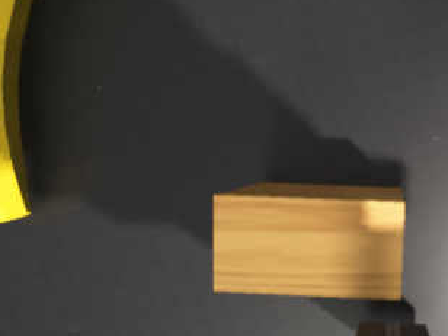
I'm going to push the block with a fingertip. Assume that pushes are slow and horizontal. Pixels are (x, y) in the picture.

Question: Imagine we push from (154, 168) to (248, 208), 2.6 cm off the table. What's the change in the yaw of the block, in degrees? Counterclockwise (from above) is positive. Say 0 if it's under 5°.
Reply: 0
